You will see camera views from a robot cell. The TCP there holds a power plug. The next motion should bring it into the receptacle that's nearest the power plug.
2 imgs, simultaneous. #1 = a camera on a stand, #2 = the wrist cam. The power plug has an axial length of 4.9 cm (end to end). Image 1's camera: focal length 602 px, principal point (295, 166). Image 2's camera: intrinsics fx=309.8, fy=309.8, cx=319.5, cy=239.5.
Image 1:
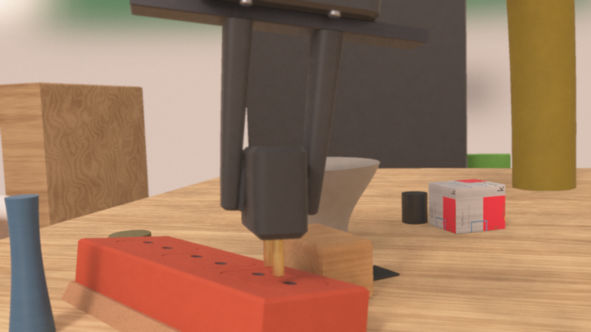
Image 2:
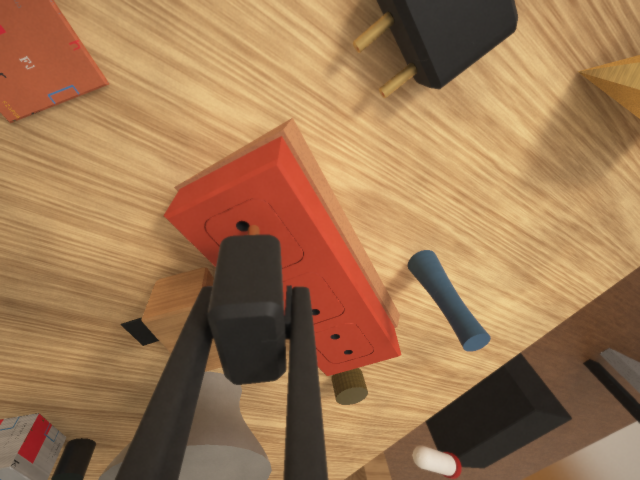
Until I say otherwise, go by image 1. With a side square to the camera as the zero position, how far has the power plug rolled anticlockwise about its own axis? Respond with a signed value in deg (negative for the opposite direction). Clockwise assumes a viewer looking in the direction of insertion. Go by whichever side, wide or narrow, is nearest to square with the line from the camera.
11
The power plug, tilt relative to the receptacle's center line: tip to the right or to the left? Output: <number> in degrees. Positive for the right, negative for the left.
5
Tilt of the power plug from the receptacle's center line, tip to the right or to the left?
Right
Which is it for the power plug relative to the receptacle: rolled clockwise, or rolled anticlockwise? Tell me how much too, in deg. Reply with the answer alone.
29° clockwise
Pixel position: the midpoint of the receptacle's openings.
(273, 278)
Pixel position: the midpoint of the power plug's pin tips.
(273, 271)
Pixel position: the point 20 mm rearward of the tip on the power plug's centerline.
(272, 220)
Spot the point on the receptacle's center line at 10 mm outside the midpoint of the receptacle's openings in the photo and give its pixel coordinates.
(275, 253)
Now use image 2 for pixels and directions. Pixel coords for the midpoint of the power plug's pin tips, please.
(255, 246)
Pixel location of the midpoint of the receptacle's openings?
(256, 242)
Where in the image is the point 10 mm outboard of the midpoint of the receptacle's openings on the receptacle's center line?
(253, 258)
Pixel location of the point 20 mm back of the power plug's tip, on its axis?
(254, 282)
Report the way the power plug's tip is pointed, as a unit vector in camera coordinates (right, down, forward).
[-0.13, -0.63, 0.77]
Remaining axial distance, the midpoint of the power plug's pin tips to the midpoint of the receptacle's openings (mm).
2.7 mm
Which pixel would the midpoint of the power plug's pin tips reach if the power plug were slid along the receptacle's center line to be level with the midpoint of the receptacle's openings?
(256, 242)
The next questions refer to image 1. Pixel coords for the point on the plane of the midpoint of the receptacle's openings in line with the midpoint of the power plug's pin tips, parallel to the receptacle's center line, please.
(273, 278)
